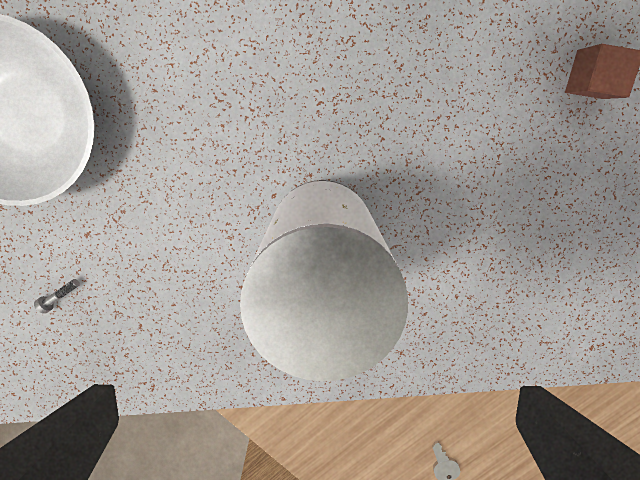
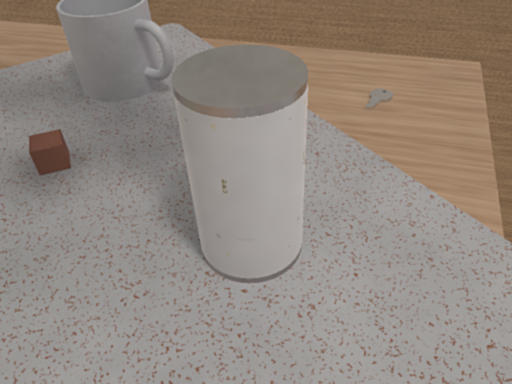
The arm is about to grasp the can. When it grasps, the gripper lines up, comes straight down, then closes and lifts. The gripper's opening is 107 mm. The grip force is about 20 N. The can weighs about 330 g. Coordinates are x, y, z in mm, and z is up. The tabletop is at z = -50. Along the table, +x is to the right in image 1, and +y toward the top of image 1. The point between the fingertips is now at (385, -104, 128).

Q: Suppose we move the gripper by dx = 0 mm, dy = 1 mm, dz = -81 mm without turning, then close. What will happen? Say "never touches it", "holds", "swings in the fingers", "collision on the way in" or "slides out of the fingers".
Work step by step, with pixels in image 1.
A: Open fingertips: (198, 283) and (437, 284)
Their height above the table: 97 mm
Way in: clear.
The fingers overlap it by 25 mm from their tips.
Width at the pads: 65 mm
Once gripped, the pads press on it head-on.
Weight: about 330 g
Center of mass: (322, 258), 1 mm horizontally from the middle of where it's gripped
The pads can hold that.
Answer: holds

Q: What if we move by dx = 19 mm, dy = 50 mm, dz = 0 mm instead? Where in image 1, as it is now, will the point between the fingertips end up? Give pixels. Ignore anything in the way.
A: (397, 221)

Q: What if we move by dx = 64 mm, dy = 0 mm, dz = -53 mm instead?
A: (483, 313)
